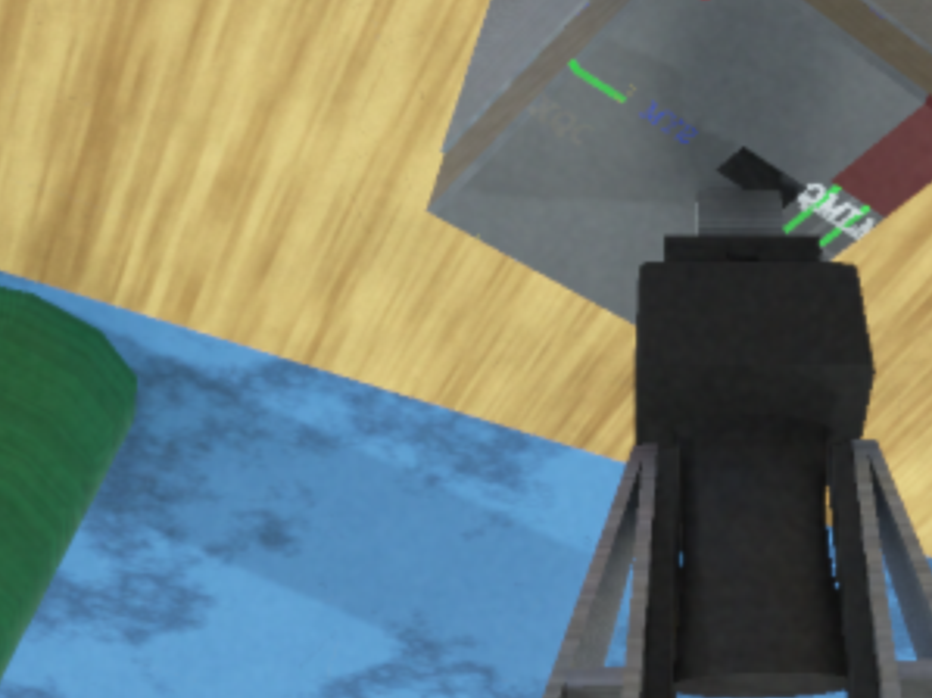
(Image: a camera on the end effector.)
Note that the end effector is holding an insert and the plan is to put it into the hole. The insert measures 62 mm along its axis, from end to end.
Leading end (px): (737, 203)
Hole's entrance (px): (762, 179)
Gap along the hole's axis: 0.8 mm
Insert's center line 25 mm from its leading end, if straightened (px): (739, 350)
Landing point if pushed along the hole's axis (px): (737, 199)

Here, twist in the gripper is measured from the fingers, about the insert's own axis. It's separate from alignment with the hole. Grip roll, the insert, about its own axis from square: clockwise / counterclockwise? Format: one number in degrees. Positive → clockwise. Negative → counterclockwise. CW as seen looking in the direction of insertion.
4

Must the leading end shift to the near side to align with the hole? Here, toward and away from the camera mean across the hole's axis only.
Yes

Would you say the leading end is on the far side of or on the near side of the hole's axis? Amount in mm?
3.6 mm to the far side

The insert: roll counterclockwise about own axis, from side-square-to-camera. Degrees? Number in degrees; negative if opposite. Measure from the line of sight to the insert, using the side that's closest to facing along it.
-5

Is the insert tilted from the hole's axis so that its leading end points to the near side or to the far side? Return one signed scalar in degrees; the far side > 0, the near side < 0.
-1

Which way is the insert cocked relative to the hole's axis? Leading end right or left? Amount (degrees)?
2° left

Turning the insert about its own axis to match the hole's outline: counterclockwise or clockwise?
Clockwise

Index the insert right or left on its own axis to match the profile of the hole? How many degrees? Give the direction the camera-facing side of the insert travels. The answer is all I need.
38° right

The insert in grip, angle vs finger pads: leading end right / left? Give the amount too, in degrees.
2° left
